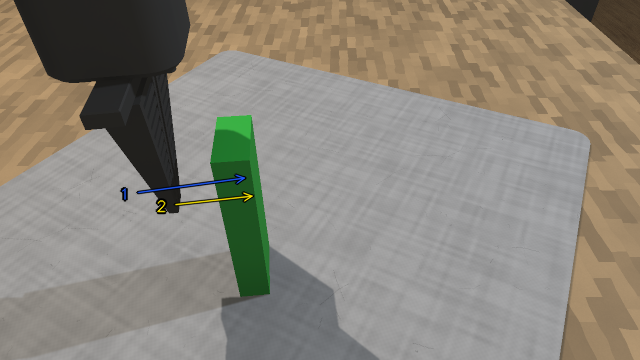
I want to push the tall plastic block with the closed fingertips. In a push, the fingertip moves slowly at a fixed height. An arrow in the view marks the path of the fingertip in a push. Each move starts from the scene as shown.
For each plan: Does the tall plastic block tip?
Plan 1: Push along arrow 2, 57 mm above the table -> Yes.
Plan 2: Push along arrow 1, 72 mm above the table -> Yes.
